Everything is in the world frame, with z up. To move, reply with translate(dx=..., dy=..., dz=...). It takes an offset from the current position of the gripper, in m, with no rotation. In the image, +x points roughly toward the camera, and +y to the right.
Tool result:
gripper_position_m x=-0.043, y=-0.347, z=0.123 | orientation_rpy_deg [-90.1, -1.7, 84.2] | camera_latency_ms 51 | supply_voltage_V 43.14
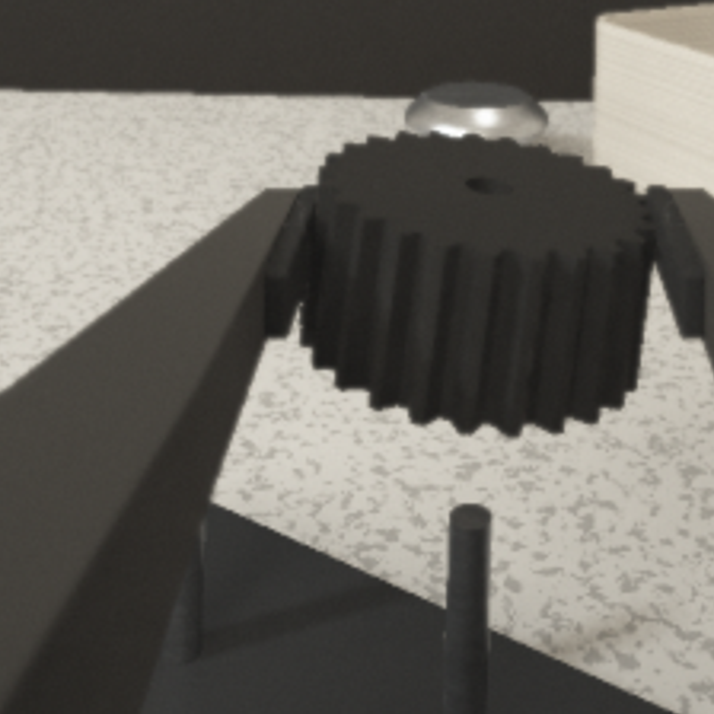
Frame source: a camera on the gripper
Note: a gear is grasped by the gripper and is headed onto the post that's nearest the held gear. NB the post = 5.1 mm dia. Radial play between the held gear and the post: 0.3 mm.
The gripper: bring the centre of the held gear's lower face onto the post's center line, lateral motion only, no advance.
translate(dx=0.000, dy=0.001, dz=0.000)
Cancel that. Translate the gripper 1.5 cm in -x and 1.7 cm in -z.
translate(dx=-0.015, dy=0.000, dz=-0.017)
